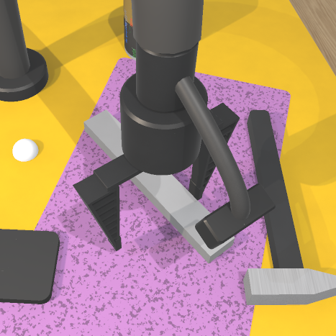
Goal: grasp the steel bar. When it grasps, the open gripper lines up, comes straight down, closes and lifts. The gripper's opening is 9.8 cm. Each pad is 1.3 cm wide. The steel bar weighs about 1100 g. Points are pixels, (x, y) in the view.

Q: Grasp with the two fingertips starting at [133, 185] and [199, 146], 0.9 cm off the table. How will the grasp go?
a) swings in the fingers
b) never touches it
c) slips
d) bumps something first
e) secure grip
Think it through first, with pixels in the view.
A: Way in: clear.
The fingers overlap it by 0.8 cm from their tips.
Width at the pads: 3.5 cm
Once gripped, the pads press on it head-on.
Weight: about 1100 g
Center of mass: [152, 179], 0.6 cm horizontally from the middle of where it's gripped
The pads can hold that.
Answer: e
